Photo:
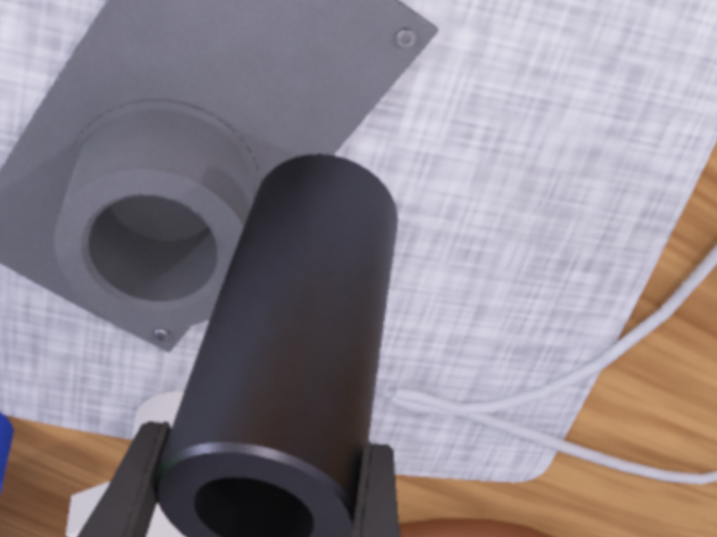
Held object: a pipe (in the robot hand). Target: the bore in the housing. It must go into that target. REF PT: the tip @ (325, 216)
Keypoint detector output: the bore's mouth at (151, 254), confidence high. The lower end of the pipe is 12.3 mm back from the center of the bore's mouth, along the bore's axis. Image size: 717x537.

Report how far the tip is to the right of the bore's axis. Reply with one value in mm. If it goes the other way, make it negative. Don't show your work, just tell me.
36
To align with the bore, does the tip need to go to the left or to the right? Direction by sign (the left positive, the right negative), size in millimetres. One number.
36
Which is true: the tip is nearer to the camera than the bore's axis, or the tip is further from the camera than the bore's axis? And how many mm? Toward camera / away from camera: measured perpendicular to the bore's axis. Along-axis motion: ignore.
22 mm nearer
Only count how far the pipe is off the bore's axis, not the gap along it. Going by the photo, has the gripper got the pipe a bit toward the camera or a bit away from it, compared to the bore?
A bit toward the camera, 22 mm.
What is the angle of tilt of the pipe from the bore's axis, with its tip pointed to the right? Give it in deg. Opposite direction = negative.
11
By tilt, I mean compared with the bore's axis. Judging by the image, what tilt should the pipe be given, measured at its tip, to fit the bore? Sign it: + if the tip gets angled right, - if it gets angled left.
-11°
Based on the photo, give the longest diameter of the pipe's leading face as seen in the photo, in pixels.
145
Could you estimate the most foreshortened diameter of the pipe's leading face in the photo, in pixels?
117
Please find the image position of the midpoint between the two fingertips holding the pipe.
(267, 444)
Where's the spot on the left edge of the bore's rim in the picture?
(87, 248)
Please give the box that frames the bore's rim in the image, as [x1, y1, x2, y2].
[87, 199, 217, 305]
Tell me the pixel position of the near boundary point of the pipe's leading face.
(333, 155)
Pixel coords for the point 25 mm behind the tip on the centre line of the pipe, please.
(305, 296)
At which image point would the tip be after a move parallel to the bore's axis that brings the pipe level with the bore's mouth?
(323, 182)
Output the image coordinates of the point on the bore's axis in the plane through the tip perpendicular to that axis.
(146, 290)
